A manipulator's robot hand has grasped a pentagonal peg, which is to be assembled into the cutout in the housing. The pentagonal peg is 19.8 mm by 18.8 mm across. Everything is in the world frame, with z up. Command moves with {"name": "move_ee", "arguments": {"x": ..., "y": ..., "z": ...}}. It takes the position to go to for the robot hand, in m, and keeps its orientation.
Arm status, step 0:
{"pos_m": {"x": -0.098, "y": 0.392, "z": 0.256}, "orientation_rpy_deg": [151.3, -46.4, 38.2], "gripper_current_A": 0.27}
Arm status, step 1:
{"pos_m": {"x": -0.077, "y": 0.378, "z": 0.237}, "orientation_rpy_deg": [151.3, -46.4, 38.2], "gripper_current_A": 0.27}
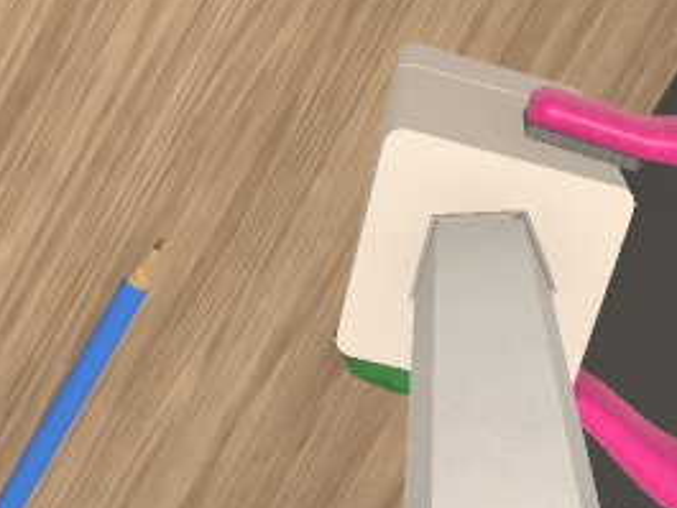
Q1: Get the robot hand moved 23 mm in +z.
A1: {"name": "move_ee", "arguments": {"x": -0.077, "y": 0.378, "z": 0.260}}
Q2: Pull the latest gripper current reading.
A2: 0.27 A
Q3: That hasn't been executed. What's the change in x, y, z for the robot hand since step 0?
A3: {"x": 0.021, "y": -0.014, "z": -0.019}
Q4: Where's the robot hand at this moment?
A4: {"x": -0.077, "y": 0.378, "z": 0.237}
